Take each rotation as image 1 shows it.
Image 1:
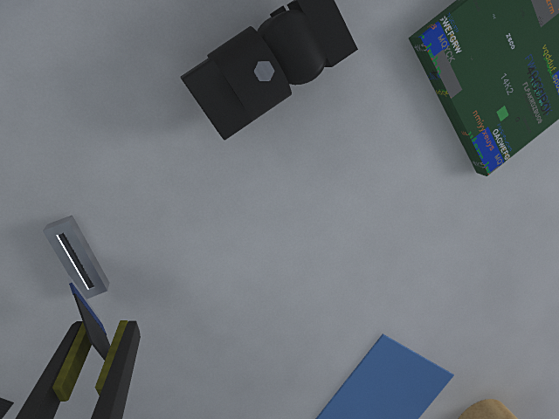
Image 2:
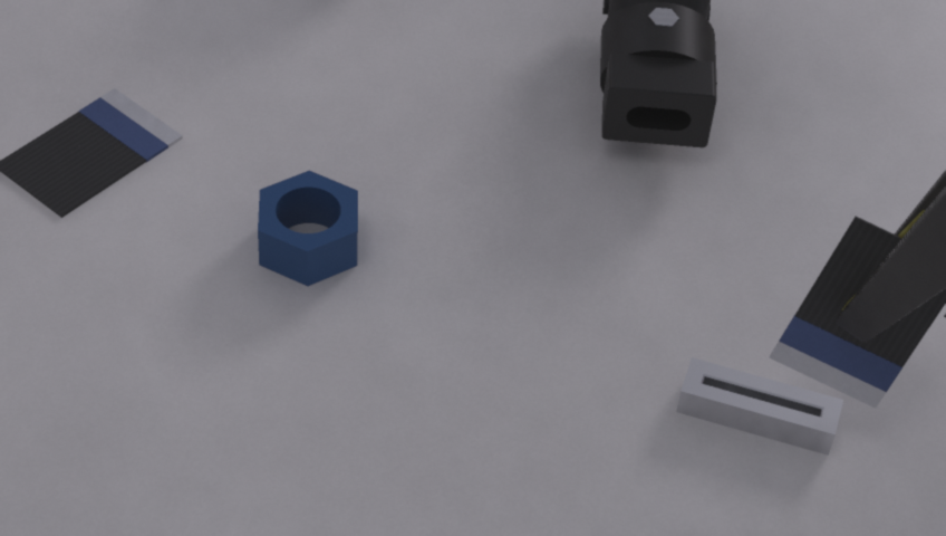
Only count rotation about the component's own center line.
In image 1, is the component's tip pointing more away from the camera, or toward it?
away
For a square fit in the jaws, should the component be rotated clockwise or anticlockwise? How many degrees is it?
clockwise, 14°
